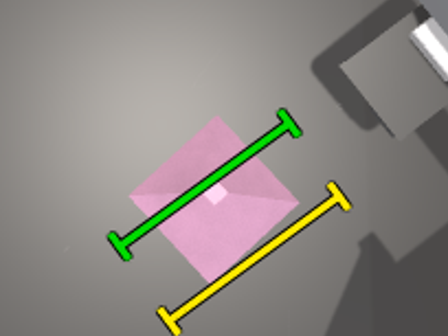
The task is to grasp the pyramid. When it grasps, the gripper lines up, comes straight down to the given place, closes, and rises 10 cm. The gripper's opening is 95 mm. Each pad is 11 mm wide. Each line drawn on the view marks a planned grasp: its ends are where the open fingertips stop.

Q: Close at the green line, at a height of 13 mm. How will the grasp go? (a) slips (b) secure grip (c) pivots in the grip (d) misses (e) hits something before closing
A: a
